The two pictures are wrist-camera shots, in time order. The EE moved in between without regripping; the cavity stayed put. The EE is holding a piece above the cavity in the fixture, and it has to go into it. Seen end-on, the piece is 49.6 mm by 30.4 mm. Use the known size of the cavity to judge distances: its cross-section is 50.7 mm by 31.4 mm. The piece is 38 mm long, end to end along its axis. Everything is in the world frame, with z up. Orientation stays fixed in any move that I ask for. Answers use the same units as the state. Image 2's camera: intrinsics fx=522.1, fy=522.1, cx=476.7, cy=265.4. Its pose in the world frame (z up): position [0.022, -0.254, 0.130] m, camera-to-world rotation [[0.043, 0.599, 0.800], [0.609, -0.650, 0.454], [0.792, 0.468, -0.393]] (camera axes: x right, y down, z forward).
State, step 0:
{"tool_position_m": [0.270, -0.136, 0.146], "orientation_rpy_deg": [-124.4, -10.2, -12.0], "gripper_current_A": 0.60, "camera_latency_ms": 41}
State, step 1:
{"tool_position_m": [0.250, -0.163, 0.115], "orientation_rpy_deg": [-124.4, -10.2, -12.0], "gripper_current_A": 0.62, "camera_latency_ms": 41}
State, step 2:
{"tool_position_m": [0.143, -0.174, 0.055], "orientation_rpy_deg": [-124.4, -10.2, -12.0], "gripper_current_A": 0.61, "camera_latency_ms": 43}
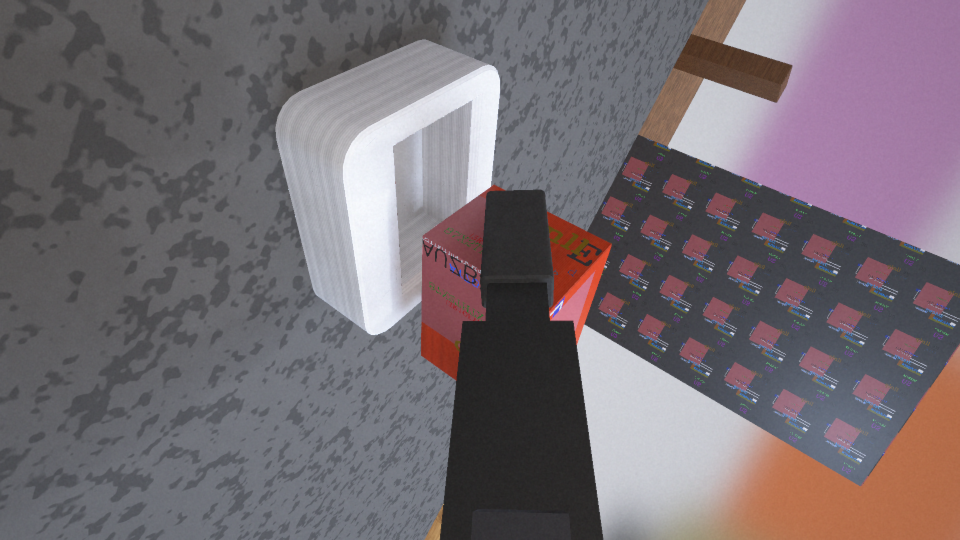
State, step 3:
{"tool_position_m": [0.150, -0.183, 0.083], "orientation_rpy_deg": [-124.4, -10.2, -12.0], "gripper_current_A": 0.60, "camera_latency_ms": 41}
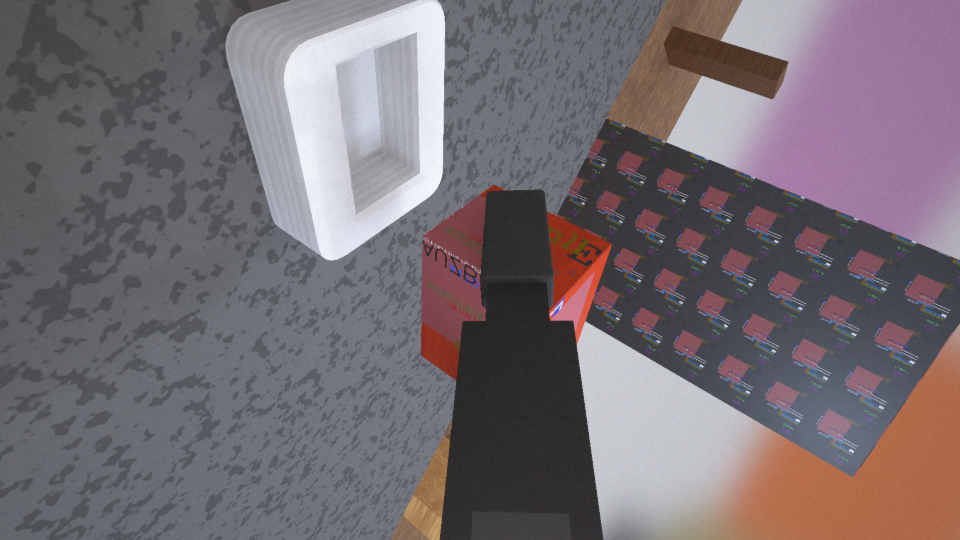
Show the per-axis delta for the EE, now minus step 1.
[-0.100, -0.020, -0.032]
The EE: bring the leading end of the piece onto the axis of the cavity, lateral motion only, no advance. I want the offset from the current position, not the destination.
[-0.022, 0.019, 0.000]
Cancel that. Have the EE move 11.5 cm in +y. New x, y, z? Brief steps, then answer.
Now at [0.150, -0.183, 0.083]
Move by [0.000, 0.115, 0.000]
x: 0.150 + 0.000 = 0.150
y: -0.183 + 0.115 = -0.068
z: 0.083 + 0.000 = 0.083
Final answer: [0.150, -0.068, 0.083]
